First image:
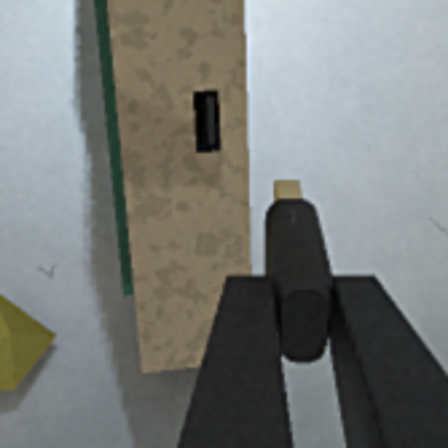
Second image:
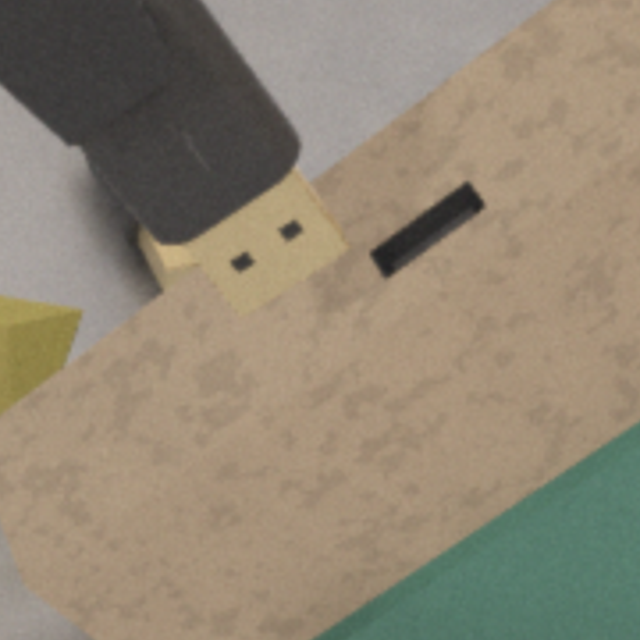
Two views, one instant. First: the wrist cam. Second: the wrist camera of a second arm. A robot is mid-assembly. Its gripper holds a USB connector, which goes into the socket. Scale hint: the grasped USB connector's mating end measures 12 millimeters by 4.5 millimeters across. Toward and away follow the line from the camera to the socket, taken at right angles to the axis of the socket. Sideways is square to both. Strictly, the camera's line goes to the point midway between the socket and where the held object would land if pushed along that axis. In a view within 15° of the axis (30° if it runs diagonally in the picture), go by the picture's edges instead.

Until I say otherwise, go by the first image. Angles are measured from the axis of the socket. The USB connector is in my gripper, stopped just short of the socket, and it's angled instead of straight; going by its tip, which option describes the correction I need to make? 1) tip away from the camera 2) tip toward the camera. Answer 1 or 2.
2
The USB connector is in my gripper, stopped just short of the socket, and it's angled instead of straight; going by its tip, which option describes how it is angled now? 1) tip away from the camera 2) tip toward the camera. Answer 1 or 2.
1
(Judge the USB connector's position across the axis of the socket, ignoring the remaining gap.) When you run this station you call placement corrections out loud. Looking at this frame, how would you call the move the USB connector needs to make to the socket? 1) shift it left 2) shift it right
1
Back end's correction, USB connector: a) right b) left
a
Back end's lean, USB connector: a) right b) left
b
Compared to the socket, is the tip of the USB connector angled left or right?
Right.
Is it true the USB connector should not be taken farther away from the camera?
Yes
